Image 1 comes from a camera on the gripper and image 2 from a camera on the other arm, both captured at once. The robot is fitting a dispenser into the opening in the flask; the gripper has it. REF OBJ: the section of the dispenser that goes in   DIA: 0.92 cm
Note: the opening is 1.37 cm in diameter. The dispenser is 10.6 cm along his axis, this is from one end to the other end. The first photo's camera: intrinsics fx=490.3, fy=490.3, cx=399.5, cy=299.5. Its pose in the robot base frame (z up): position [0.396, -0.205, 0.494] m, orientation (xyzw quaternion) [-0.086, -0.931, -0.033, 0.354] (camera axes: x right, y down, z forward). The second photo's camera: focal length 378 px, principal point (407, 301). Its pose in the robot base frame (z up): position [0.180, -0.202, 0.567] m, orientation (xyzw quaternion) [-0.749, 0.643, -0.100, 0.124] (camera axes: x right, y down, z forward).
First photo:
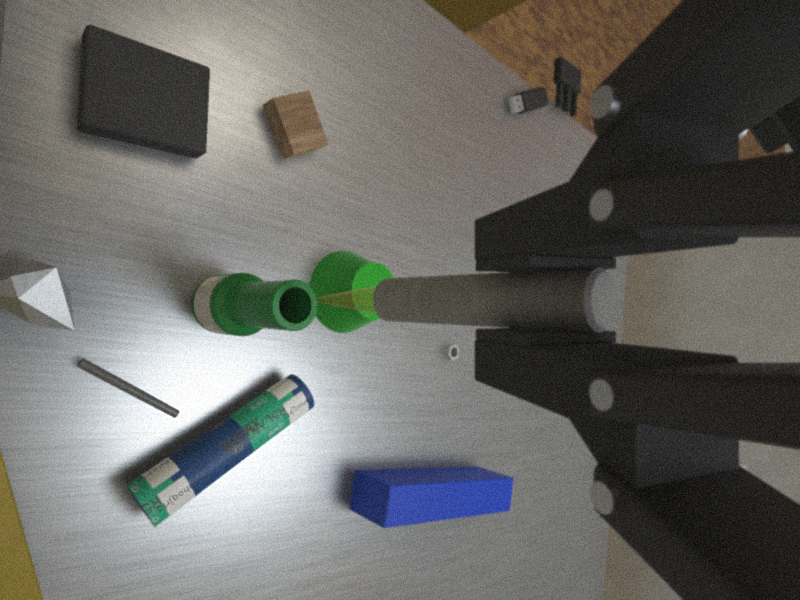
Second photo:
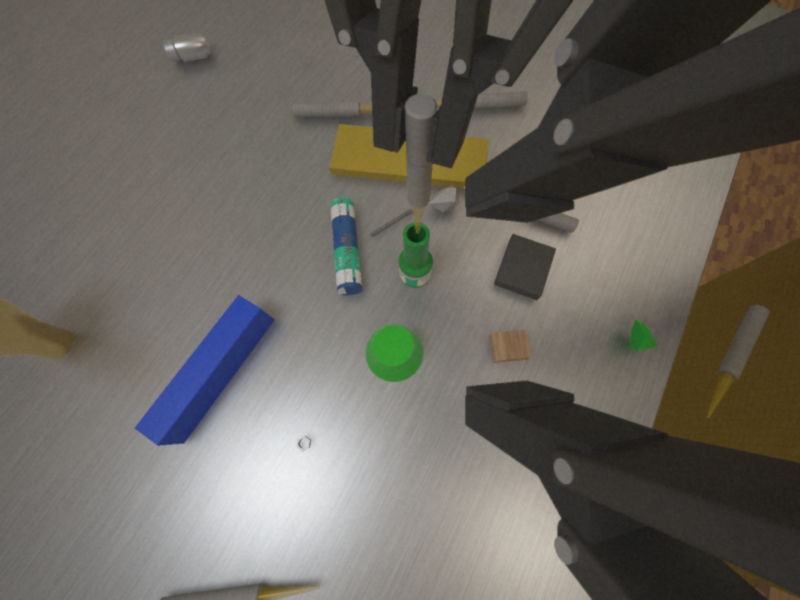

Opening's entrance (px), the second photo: (416, 234)
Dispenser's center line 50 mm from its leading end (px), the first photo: (413, 299)
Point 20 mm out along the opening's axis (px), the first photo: (325, 305)
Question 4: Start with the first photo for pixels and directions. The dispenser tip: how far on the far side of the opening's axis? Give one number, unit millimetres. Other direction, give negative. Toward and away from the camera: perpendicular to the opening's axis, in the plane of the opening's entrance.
+3.6
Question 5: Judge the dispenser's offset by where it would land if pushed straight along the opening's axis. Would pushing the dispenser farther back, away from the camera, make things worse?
Yes
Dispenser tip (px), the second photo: (417, 232)
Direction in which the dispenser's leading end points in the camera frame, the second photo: [0.01, 0.31, 0.95]
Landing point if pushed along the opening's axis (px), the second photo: (417, 239)
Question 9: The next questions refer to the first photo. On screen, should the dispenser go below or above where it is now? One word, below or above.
below
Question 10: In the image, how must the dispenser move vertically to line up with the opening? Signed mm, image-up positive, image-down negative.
-2.1 mm
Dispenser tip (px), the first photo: (318, 299)
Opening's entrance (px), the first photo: (295, 305)
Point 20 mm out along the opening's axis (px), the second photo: (416, 219)
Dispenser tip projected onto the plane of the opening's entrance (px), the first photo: (304, 299)
